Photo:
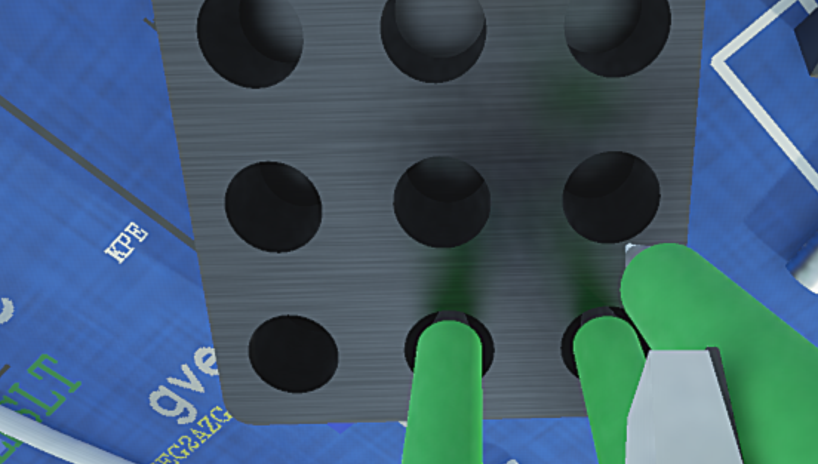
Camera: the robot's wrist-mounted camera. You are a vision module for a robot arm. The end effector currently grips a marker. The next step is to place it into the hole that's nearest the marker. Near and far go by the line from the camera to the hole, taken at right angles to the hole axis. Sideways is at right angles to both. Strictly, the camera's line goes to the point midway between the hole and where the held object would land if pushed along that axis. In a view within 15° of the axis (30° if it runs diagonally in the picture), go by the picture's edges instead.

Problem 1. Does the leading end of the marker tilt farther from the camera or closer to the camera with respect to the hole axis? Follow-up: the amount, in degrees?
farther, 9°
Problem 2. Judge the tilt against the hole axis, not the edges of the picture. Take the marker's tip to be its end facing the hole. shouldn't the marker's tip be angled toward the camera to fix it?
yes
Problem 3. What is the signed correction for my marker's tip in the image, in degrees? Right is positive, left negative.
5°
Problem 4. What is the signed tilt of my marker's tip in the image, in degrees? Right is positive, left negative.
-5°
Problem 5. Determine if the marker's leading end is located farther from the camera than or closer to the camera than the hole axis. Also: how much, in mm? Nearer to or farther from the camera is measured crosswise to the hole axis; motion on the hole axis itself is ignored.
farther, 4.1 mm
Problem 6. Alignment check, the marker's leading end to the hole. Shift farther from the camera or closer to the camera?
closer
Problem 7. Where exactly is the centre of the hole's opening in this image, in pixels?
(611, 198)
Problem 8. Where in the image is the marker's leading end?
(629, 247)
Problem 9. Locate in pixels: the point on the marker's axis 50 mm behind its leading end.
(724, 350)
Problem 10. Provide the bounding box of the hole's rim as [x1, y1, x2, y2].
[562, 151, 660, 243]
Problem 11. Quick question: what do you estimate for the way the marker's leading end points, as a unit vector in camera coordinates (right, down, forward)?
[-0.02, -0.22, 0.98]
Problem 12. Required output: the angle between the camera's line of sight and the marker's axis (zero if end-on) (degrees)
17°
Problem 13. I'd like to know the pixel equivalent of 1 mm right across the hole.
5.6
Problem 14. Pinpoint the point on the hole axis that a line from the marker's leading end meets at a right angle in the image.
(623, 225)
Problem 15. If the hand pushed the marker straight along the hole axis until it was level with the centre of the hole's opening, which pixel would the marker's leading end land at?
(616, 219)
